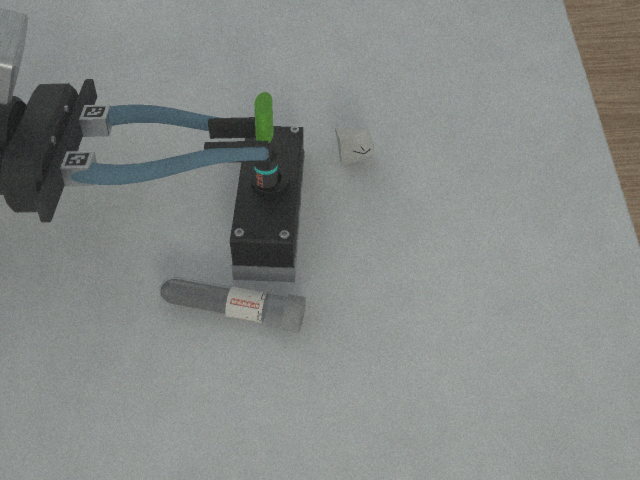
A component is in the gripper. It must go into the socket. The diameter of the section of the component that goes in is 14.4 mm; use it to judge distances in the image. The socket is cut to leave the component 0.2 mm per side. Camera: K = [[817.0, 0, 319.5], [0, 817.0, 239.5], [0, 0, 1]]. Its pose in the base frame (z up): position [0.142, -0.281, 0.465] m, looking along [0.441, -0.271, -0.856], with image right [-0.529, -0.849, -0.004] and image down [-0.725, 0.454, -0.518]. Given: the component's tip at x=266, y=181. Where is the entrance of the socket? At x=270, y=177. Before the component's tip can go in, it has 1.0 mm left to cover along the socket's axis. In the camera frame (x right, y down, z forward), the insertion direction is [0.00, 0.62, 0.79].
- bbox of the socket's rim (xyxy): [258, 169, 281, 186]
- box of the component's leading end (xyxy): [255, 174, 277, 188]
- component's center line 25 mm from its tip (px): x=265, y=150
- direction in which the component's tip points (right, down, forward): [-0.02, 0.71, 0.71]
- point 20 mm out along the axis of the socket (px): x=268, y=155
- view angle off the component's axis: 49 degrees
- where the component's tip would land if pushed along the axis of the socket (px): x=266, y=182

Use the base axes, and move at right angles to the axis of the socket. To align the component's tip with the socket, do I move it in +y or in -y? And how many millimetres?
3.9 mm -y

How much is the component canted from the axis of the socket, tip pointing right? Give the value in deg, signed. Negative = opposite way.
-1

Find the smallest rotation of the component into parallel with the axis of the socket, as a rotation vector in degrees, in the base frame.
[-4, -5, 0]

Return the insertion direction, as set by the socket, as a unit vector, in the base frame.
[-0.10, 0.07, -0.99]

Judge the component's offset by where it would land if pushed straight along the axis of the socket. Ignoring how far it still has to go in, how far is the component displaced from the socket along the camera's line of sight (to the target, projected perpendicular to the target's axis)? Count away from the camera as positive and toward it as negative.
-3.8 mm

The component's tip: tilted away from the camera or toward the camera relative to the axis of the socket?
toward

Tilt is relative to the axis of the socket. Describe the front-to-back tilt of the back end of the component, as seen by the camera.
Leaning away from the camera

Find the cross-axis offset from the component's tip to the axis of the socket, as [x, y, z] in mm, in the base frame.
[2.2, -3.9, -0.5]
